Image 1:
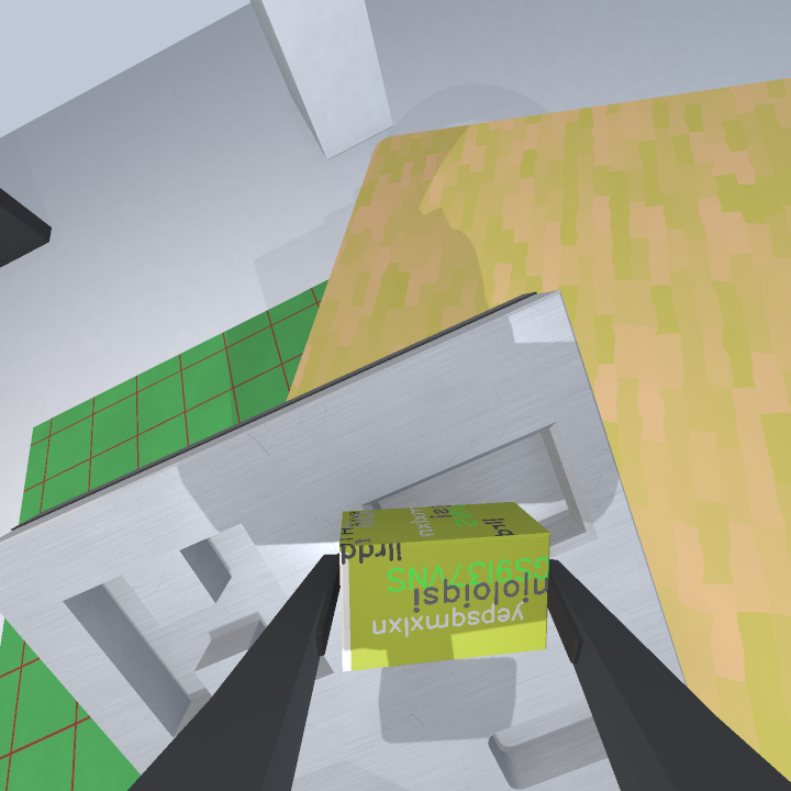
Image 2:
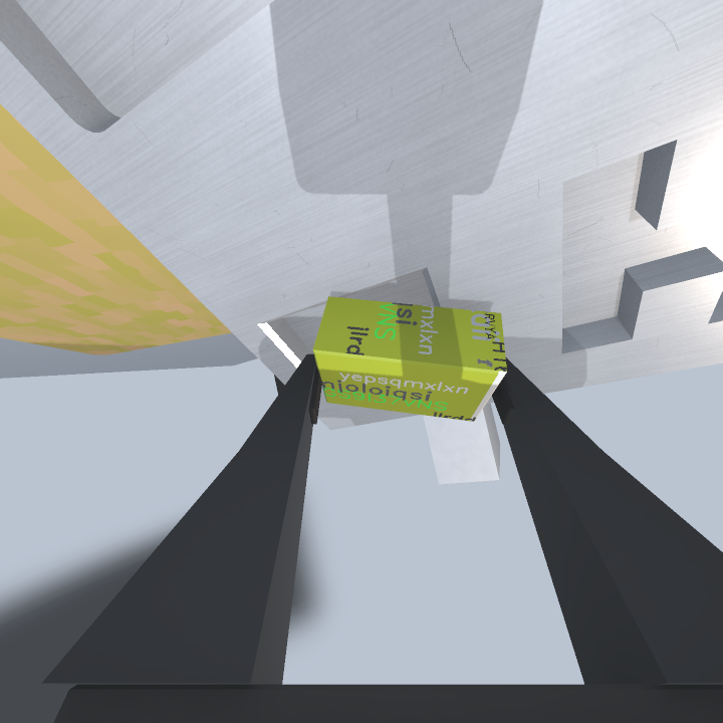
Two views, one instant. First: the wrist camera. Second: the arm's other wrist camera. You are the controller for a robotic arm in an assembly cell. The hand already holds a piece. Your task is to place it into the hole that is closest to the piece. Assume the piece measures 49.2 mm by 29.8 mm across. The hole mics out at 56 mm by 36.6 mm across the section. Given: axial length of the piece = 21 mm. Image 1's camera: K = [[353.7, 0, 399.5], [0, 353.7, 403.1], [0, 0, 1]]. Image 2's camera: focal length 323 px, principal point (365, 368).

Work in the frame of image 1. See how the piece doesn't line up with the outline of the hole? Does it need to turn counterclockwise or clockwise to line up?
counterclockwise
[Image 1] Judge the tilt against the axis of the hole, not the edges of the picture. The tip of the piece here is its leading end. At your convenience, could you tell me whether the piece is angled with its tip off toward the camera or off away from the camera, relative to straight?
Away
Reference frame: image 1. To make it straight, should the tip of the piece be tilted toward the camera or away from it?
The tip should be tilted 5° toward the camera.
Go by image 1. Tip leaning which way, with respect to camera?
Away from the camera.
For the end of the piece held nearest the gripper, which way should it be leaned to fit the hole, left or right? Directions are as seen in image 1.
left
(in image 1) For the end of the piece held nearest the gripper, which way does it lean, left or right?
right
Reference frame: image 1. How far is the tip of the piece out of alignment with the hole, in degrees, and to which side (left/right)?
7 degrees, left
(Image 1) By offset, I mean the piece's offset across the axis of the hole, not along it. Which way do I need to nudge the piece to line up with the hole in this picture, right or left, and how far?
Right, 18 mm
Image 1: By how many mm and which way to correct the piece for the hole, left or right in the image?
18 mm right
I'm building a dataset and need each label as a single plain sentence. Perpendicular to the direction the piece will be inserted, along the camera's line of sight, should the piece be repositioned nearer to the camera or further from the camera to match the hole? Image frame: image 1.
It should be repositioned nearer to the camera.
